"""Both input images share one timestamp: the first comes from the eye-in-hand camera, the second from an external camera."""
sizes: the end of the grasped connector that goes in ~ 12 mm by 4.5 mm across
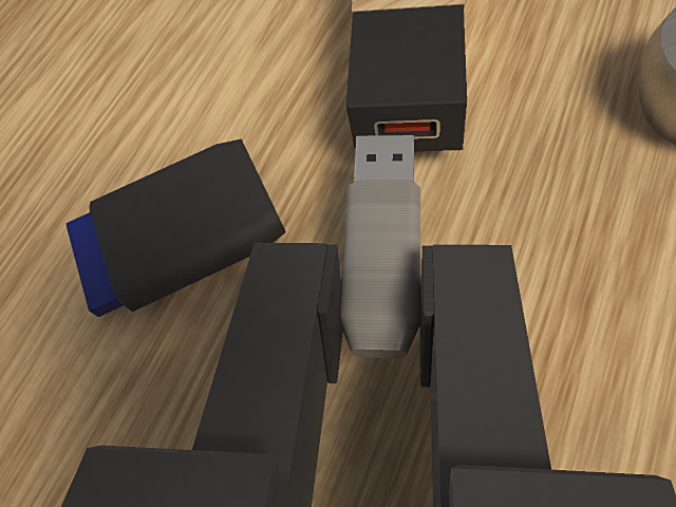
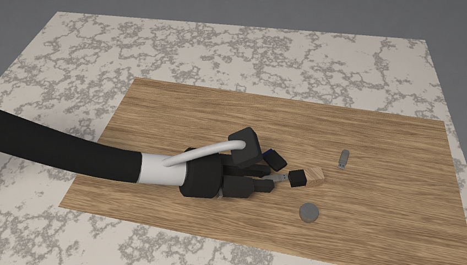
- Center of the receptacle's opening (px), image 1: (407, 129)
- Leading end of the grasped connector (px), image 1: (385, 141)
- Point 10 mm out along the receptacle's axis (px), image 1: (406, 169)
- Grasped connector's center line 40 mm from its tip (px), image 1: (379, 322)
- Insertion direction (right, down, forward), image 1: [0.06, -0.90, 0.43]
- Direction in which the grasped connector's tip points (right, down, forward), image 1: [0.06, -0.90, 0.43]
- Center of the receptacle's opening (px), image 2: (290, 179)
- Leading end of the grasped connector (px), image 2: (287, 177)
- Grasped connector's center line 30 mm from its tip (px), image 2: (271, 179)
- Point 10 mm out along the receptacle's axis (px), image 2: (284, 179)
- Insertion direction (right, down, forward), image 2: [0.99, -0.11, 0.08]
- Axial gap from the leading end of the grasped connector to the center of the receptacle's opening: 4 mm
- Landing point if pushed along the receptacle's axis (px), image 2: (289, 176)
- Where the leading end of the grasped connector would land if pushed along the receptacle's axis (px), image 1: (385, 126)
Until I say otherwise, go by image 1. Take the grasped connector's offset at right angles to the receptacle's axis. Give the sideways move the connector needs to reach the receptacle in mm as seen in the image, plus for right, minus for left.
+5 mm
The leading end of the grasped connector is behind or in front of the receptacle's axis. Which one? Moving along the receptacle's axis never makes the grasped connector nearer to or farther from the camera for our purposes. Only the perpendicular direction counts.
In front
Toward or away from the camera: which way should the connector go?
Away from the camera
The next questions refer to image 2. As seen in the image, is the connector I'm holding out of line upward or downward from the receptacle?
upward
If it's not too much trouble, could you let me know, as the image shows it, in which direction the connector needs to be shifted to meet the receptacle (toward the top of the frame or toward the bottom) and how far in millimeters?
Toward the bottom of the frame, 5 mm
